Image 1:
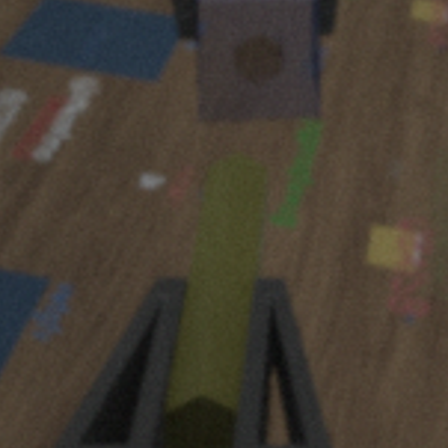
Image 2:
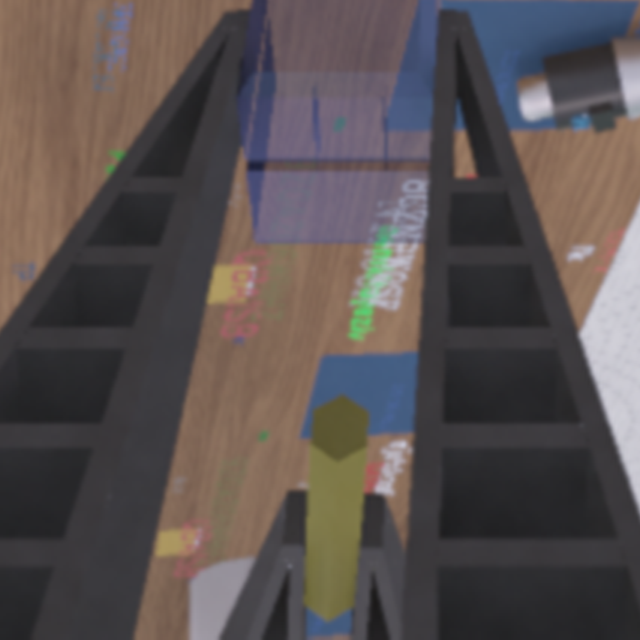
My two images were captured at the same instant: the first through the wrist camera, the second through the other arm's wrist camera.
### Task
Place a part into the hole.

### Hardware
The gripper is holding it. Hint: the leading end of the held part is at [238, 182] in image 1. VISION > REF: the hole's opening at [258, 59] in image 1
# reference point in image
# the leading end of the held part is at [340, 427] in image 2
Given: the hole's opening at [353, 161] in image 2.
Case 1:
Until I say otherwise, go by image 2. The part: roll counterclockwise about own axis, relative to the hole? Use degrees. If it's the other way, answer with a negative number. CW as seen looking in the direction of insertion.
0
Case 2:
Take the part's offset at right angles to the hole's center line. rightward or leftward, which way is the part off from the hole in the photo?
leftward
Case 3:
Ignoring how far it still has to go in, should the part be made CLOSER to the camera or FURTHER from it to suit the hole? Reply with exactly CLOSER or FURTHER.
FURTHER
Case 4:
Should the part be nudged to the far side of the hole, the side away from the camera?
Yes
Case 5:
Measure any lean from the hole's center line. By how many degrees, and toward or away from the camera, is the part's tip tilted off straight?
4 degrees, toward the camera.
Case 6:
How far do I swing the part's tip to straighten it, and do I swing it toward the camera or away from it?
4°, away from the camera
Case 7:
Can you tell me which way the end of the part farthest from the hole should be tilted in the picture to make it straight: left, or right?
Right
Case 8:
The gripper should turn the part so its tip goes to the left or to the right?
So the tip goes to the left.
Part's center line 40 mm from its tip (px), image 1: [209, 390]
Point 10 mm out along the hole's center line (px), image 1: [260, 84]
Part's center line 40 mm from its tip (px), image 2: [331, 569]
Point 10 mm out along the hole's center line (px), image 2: [357, 219]
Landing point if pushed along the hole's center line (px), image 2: [317, 179]
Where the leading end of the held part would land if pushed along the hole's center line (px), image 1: [234, 46]
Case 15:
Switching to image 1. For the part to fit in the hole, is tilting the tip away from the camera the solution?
Yes
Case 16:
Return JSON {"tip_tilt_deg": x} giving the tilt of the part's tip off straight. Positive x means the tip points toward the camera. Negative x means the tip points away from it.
{"tip_tilt_deg": 3}
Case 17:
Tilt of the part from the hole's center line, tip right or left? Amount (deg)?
Right, 5 degrees
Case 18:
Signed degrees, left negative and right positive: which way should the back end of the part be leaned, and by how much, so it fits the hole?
+5°
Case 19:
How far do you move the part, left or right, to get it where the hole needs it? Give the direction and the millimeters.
3.5 mm right
